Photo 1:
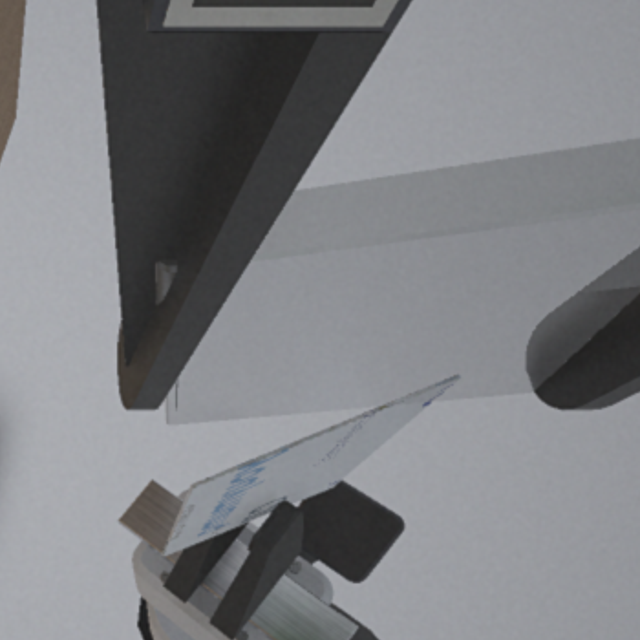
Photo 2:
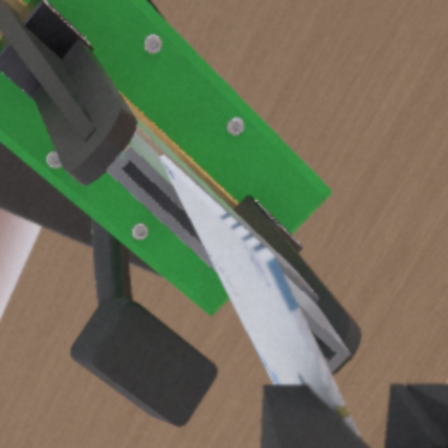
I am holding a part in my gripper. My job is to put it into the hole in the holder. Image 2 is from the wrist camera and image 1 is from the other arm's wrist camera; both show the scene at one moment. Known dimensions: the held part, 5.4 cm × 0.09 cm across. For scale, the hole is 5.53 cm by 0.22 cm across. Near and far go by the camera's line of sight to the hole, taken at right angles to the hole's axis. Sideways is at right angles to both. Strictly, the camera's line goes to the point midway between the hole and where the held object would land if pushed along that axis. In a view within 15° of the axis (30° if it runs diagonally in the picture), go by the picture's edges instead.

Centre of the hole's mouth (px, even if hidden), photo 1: (337, 393)
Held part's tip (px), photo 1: (325, 431)
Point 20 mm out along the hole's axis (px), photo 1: (316, 434)
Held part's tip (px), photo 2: (229, 292)
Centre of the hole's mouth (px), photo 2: (233, 265)
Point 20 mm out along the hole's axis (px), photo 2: (243, 291)
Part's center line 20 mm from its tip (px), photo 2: (251, 321)
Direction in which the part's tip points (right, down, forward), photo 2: [-0.08, -0.36, 0.93]
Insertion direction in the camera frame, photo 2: [0.01, -0.37, 0.93]
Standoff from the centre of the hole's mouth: 10.9 mm
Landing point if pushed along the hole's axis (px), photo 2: (224, 278)
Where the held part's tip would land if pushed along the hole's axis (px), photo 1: (337, 408)
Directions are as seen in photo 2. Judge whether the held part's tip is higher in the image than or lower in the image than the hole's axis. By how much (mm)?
Lower, 2.4 mm
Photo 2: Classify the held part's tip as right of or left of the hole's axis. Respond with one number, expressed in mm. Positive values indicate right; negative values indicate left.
-1.5
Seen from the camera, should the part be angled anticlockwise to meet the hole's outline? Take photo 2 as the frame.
Yes
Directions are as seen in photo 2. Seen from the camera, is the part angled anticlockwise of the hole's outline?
No
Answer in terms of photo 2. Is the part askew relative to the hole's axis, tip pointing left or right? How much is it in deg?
Left, 5°
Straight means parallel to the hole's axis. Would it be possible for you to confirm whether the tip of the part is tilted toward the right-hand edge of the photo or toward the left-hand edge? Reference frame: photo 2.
It is tilted toward the left-hand edge.
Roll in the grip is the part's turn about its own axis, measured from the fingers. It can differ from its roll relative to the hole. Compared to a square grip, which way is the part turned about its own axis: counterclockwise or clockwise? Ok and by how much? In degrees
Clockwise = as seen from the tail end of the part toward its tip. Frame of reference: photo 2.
Counterclockwise, 27°
